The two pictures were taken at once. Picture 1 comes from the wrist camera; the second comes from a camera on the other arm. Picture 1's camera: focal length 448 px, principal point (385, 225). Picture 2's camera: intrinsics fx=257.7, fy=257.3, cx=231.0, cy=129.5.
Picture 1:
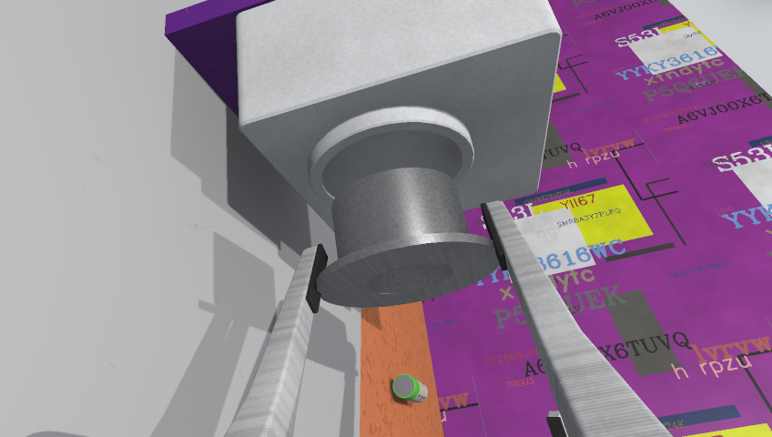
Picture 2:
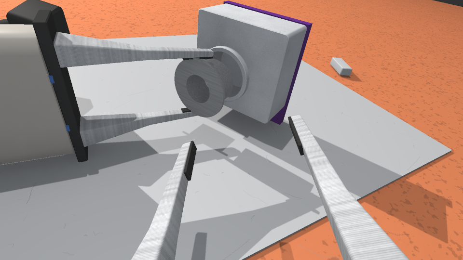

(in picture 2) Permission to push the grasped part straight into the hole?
Yes. It's lined up and straight, so guide it straight in.
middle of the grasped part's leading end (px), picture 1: (394, 202)
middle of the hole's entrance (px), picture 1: (392, 174)
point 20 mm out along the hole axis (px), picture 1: (405, 241)
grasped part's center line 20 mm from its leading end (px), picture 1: (408, 273)
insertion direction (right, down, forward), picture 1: [-0.16, -0.90, 0.42]
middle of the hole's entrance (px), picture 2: (222, 75)
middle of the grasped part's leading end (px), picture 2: (215, 79)
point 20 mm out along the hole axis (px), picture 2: (206, 83)
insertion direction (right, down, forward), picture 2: [0.54, -0.46, 0.71]
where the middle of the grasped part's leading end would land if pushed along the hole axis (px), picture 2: (221, 76)
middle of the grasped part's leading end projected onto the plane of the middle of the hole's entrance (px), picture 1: (389, 174)
